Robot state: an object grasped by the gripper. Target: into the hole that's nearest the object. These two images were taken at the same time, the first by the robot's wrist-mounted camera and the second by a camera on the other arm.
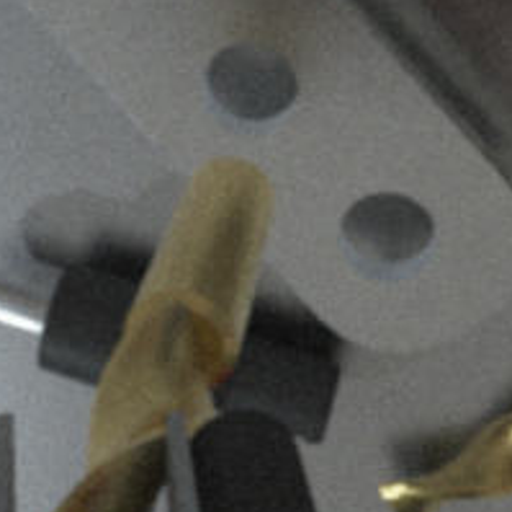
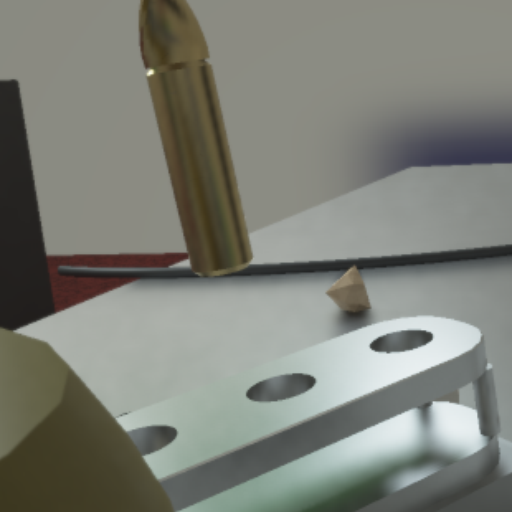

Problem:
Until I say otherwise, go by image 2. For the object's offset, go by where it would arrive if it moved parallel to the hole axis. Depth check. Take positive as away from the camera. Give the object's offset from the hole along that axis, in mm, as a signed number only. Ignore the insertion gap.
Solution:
+2.3
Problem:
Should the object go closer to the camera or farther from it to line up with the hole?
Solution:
Closer
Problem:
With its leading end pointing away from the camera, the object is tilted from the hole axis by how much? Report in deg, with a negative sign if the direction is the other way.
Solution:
-2.4
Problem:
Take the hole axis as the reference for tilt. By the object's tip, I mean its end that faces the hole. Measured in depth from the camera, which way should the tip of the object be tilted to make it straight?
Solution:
Away from the camera
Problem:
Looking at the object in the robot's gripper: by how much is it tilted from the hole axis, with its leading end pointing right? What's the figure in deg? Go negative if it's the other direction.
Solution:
0.4
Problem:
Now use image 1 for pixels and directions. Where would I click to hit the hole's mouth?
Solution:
[249, 89]
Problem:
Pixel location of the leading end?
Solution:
[231, 196]
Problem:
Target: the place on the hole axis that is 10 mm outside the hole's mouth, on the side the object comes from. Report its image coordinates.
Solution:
[243, 110]
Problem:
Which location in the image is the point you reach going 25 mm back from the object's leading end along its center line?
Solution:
[202, 279]
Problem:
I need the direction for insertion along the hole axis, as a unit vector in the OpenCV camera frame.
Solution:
[0.21, -0.25, 0.94]
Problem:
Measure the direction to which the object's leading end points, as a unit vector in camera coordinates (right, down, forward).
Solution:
[0.25, -0.27, 0.93]
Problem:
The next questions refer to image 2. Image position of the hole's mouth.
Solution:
[281, 387]
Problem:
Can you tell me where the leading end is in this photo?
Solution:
[224, 269]
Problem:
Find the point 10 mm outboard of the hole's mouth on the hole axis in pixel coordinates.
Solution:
[272, 343]
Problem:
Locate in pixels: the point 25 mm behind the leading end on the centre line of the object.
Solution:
[196, 148]
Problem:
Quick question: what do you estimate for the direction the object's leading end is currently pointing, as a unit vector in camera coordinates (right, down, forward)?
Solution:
[0.16, 0.95, 0.25]
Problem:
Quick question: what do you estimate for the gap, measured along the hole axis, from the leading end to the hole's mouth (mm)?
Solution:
26.9
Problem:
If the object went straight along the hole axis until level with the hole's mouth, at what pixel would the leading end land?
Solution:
[250, 390]
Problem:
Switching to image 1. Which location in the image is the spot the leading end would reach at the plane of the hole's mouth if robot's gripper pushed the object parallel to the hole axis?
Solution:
[249, 131]
